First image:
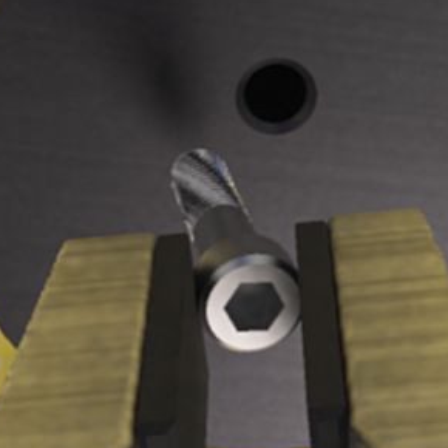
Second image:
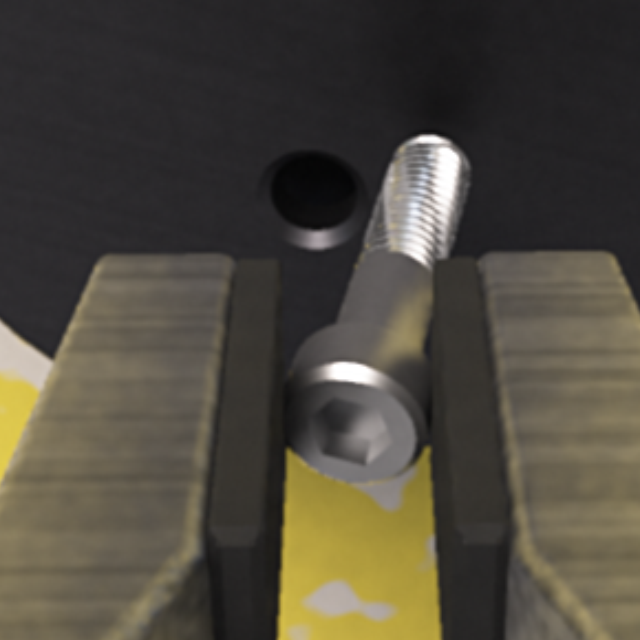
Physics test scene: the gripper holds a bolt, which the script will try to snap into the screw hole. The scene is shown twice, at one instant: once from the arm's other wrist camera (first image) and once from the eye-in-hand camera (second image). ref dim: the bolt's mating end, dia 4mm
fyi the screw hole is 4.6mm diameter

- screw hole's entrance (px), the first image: (276, 96)
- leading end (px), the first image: (197, 173)
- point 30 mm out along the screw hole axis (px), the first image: (340, 313)
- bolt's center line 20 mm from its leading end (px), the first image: (252, 303)
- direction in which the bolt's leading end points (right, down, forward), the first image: [-0.21, -0.41, 0.89]
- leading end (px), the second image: (431, 169)
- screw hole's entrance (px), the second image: (312, 199)
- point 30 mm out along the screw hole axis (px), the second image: (226, 592)
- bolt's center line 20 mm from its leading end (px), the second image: (352, 424)
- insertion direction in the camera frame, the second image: [0.07, -0.53, 0.84]
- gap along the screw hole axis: 3.0 mm
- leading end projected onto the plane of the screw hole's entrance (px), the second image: (434, 140)
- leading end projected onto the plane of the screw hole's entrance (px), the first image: (195, 156)
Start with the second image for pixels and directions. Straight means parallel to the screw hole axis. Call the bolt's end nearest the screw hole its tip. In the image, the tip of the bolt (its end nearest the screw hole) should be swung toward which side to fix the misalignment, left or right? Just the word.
left
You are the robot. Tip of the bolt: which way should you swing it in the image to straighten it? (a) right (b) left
b
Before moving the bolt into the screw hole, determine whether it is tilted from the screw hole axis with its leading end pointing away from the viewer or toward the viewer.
toward
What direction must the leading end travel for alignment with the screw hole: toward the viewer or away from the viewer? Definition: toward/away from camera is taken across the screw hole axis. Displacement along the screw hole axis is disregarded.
away
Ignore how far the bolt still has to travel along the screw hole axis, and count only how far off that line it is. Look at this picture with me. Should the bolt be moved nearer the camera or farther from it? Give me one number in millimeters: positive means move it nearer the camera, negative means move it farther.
-4.7 mm
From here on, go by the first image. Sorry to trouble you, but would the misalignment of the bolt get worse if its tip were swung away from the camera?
Yes
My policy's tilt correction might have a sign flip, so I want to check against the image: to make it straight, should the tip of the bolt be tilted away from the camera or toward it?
The tip should be tilted toward the camera.
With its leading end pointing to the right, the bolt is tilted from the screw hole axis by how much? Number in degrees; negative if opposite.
-6
